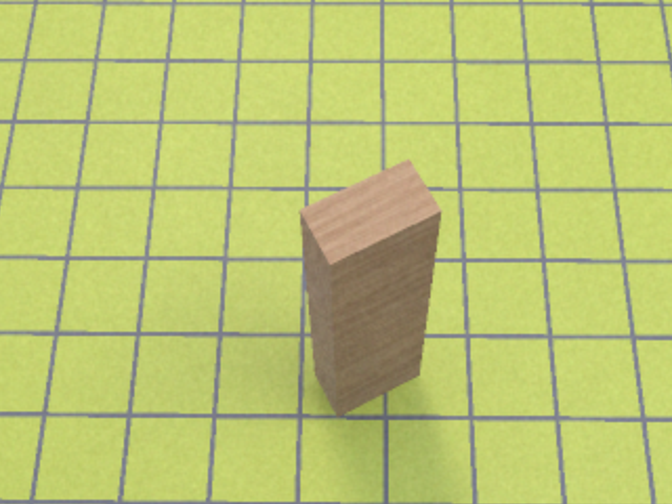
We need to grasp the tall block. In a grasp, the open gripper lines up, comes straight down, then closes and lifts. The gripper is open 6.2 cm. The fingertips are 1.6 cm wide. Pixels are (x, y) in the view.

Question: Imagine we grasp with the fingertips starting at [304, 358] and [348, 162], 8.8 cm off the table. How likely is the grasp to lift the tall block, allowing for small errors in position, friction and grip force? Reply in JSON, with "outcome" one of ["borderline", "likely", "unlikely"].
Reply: {"outcome": "borderline"}
